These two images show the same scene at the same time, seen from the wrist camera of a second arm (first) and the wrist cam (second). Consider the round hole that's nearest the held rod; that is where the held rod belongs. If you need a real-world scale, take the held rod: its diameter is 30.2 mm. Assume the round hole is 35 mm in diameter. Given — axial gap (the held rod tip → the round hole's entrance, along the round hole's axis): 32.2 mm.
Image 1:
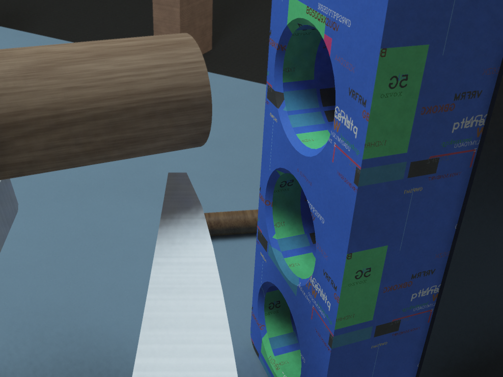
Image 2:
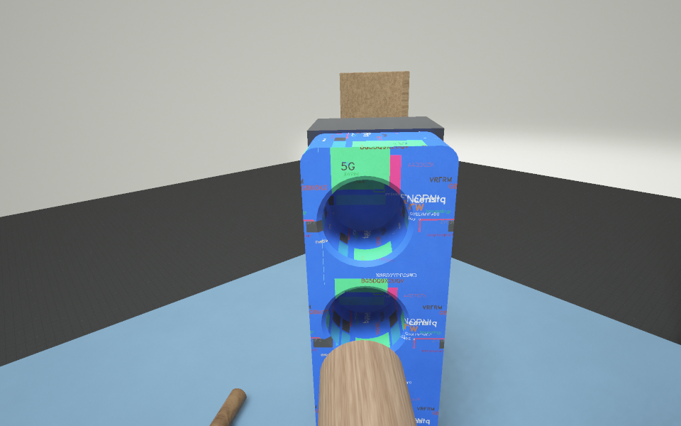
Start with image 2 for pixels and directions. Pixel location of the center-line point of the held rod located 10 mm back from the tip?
(363,396)
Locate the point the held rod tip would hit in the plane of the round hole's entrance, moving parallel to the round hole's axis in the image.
(361,320)
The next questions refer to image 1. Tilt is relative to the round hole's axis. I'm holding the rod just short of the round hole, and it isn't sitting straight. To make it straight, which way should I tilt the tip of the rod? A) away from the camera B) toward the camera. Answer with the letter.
B
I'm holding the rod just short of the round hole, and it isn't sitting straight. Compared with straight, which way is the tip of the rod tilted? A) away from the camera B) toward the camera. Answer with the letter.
A
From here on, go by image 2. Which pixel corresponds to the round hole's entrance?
(365,324)
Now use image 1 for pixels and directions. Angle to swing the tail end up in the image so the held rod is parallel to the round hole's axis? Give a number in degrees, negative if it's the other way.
1
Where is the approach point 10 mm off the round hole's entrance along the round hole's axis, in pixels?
(269,92)
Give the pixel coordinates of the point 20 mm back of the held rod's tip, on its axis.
(116,100)
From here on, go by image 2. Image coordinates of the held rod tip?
(361,374)
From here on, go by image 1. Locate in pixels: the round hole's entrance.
(301,88)
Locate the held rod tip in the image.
(190,90)
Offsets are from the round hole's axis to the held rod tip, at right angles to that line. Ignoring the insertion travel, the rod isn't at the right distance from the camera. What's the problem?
It's too far from the camera.
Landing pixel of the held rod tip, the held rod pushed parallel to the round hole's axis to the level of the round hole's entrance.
(299,79)
